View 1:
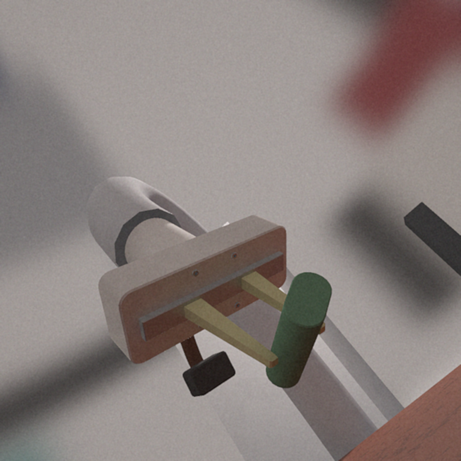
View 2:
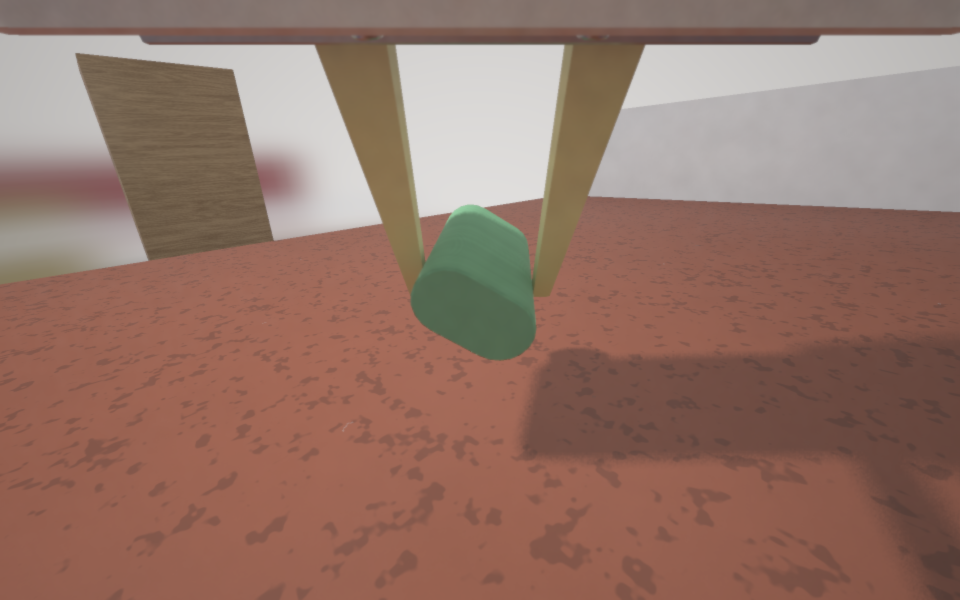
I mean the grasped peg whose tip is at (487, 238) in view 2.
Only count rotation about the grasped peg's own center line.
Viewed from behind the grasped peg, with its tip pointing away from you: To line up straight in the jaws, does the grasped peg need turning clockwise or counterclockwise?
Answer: counterclockwise
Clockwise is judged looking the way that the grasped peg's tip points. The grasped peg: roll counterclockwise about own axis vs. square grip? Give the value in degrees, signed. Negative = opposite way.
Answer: -31
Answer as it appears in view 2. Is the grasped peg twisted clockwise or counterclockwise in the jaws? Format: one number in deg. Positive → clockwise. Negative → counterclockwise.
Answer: 31
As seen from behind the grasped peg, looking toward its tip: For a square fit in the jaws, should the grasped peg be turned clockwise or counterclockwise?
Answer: counterclockwise
